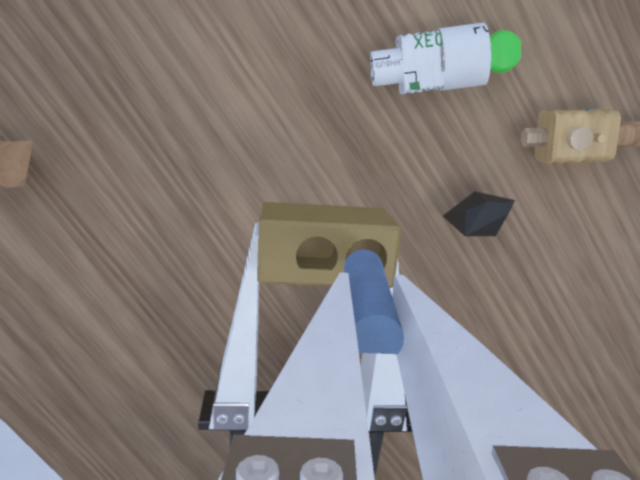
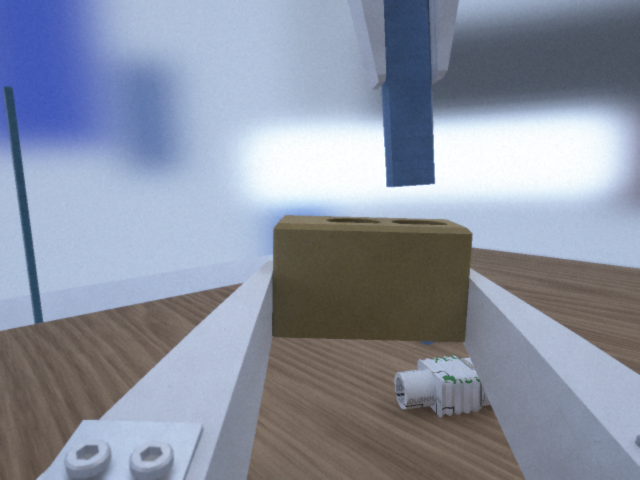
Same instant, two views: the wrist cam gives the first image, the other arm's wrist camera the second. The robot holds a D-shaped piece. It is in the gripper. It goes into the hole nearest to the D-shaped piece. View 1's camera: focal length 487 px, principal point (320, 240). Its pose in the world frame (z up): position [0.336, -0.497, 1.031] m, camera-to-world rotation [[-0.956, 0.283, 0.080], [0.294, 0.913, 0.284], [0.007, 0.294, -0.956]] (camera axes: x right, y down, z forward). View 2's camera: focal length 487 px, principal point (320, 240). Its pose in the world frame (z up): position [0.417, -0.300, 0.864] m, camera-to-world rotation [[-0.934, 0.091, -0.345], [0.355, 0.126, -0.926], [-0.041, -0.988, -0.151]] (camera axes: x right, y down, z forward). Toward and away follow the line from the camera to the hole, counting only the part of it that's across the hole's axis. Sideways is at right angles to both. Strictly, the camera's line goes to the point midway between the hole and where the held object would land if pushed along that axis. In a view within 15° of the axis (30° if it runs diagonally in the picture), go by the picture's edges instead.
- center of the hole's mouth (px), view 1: (366, 259)
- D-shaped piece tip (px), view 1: (363, 268)
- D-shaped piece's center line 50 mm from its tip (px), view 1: (374, 328)
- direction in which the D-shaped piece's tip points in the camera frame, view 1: [0.02, -0.29, 0.96]
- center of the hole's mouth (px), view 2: (419, 222)
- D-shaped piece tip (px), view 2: (410, 185)
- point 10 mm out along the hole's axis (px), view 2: (421, 189)
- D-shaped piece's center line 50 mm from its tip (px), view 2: (403, 12)
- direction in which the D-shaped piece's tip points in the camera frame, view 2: [0.07, 0.99, 0.15]
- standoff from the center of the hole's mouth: 11 mm
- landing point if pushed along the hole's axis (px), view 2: (408, 222)
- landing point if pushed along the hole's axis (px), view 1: (358, 258)

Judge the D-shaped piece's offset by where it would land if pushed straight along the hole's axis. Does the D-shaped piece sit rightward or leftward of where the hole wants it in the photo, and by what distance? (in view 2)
Leftward, 3 mm

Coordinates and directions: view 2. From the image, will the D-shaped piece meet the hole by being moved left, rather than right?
No

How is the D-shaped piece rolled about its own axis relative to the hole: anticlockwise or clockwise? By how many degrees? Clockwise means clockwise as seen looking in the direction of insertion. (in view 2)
anticlockwise, 2°

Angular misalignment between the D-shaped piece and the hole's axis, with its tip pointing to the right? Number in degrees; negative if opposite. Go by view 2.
+5

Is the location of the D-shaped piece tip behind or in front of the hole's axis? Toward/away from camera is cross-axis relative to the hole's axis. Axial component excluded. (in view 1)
in front

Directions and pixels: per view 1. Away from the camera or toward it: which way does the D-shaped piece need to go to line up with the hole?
away

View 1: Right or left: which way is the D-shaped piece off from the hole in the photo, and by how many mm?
Left, 3 mm

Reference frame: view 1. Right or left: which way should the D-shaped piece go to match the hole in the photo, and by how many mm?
Right, 3 mm
